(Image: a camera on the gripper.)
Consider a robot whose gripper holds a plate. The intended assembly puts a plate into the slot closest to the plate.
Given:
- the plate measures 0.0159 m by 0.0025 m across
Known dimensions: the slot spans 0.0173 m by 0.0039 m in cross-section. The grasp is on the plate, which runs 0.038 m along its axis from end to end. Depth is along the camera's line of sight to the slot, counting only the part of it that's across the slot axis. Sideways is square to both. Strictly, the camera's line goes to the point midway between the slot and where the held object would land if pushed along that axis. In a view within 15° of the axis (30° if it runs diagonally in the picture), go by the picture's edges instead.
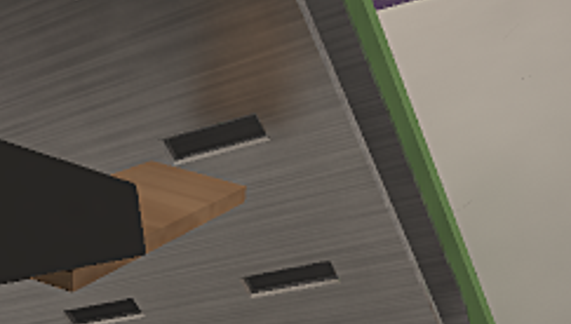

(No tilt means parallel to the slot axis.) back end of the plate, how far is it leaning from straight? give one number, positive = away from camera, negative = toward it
-11°

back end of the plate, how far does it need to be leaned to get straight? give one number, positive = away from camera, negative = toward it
+11°

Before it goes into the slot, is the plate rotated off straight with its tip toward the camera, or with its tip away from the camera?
It's rotated with its tip away from the camera.

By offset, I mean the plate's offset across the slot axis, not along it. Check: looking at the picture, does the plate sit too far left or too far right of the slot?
Too far right

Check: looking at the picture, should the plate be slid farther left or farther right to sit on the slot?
Farther left

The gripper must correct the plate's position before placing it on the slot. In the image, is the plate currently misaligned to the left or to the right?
To the right

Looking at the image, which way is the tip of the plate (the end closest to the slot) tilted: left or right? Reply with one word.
right

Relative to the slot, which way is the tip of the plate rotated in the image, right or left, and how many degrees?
Right, 17 degrees

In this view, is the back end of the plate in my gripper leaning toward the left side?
Yes

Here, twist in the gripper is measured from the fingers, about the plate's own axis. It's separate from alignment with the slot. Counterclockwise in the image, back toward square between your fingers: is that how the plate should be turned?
Yes

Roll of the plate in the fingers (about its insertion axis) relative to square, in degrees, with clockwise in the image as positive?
26°

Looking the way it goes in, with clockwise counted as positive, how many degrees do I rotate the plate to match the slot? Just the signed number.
-26
